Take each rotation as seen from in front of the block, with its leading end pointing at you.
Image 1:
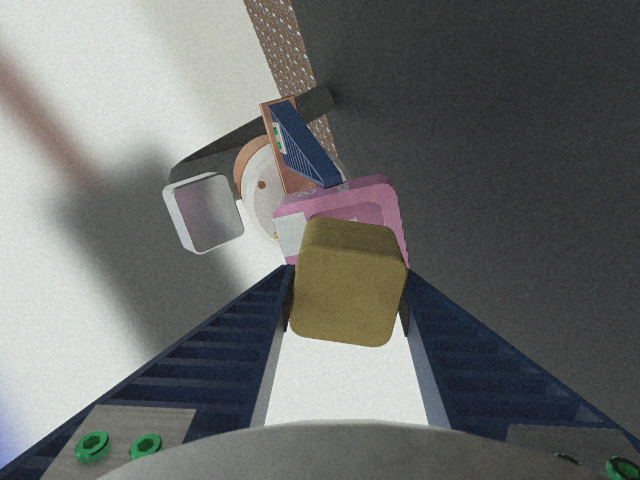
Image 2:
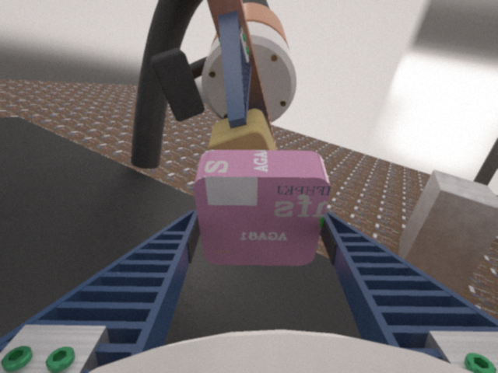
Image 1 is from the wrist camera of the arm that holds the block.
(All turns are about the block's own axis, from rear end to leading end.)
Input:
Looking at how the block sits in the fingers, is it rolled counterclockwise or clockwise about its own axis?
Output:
Counterclockwise

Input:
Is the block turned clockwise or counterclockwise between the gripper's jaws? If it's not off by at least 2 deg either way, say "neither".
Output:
Counterclockwise
